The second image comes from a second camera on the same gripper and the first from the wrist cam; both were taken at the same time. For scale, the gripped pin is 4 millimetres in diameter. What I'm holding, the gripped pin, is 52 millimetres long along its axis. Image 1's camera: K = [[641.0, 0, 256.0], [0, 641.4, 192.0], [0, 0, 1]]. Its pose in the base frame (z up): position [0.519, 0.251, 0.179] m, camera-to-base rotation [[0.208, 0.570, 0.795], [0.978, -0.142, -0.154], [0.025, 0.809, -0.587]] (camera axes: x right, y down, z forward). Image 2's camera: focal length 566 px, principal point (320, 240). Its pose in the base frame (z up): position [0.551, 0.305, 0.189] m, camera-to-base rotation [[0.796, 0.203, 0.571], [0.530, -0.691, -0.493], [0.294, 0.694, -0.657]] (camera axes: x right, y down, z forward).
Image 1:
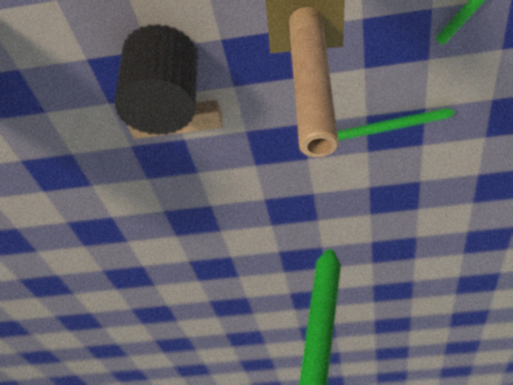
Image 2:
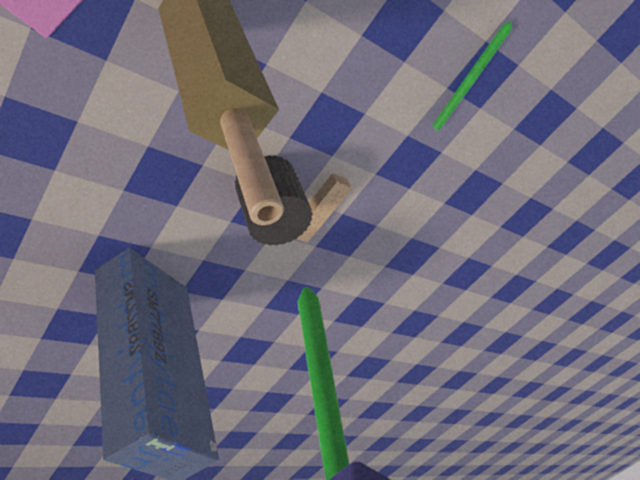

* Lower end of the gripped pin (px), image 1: (330, 251)
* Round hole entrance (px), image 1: (319, 146)
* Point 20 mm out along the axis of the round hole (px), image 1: (329, 241)
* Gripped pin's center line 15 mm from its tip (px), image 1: (319, 336)
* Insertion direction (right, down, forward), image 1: [-0.02, -0.81, 0.59]
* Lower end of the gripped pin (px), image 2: (306, 289)
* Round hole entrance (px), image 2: (267, 213)
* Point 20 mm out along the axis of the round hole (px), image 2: (292, 286)
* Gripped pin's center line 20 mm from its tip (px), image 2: (324, 392)
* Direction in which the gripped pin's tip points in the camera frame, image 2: [-0.16, -0.81, 0.56]
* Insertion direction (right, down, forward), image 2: [-0.29, -0.69, 0.66]
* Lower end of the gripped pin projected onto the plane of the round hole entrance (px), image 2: (280, 217)
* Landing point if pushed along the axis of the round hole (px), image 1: (320, 157)
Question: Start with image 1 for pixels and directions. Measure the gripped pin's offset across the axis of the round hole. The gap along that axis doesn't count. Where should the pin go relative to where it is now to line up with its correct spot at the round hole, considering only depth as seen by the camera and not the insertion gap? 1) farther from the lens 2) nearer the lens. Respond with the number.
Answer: 2
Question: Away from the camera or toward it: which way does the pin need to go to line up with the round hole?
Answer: toward
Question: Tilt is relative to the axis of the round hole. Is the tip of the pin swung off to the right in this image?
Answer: Yes.
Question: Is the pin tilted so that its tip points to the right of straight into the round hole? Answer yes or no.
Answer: yes
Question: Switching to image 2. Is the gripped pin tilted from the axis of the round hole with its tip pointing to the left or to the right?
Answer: Right
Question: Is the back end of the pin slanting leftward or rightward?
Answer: It slants leftward.
